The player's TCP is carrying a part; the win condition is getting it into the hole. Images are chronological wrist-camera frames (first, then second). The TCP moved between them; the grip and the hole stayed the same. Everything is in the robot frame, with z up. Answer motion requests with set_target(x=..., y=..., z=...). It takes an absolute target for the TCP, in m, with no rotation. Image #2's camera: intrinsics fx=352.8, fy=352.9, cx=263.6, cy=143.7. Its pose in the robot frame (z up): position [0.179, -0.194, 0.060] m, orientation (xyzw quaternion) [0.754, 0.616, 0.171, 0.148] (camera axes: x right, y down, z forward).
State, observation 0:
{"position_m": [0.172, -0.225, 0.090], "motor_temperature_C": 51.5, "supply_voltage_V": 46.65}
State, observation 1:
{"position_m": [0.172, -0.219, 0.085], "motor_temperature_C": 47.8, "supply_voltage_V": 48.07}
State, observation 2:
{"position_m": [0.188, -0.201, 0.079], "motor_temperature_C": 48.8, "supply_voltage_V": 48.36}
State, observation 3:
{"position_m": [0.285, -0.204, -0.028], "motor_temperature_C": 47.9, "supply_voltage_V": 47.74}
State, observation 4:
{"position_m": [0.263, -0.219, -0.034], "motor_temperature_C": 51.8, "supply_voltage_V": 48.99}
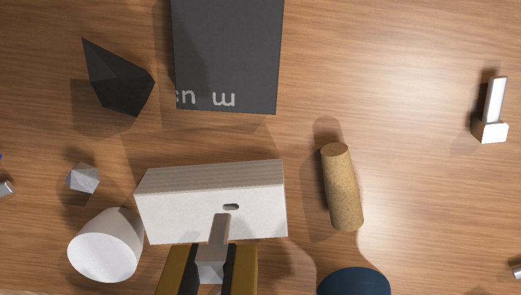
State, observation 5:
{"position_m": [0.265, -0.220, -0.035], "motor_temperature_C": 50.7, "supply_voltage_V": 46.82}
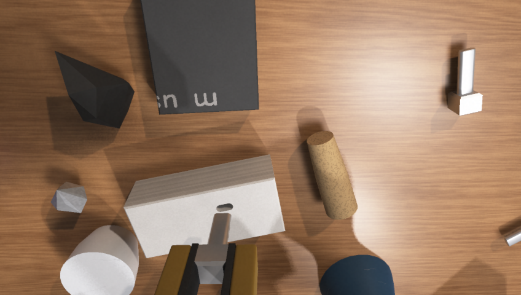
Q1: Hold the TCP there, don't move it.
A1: set_target(x=0.265, y=-0.220, z=-0.035)
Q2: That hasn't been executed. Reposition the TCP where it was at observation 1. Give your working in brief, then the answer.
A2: Now at [0.265, -0.220, -0.035]
Move by [-0.093, 0.001, 0.120]
x: 0.265 - 0.093 = 0.172
y: -0.220 + 0.001 = -0.219
z: -0.035 + 0.120 = 0.085
So: set_target(x=0.172, y=-0.219, z=0.085)
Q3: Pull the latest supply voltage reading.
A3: 46.82 V
